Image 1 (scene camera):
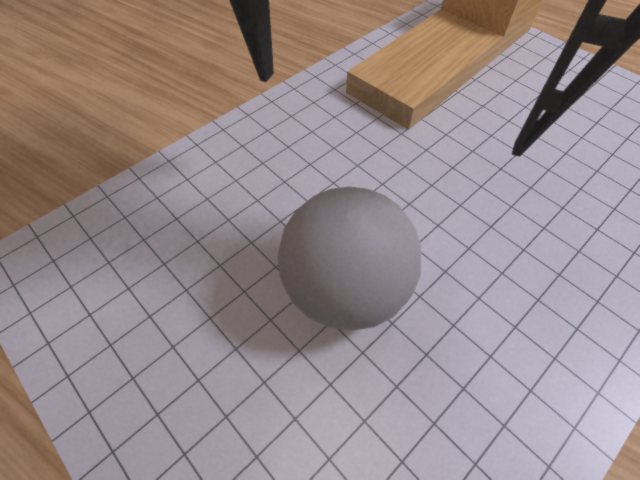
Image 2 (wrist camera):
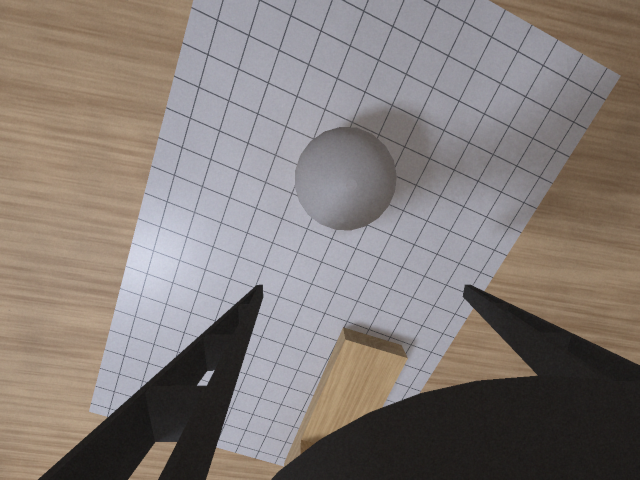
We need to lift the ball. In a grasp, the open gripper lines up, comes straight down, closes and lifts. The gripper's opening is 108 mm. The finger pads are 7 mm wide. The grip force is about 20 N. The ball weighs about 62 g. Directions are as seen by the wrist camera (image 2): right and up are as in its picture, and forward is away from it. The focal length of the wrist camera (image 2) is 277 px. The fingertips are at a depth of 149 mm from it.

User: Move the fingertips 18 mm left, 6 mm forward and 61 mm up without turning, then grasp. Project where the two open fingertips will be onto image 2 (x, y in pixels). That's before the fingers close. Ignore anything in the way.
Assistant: (232, 178) and (425, 180)

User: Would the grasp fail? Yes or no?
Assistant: No
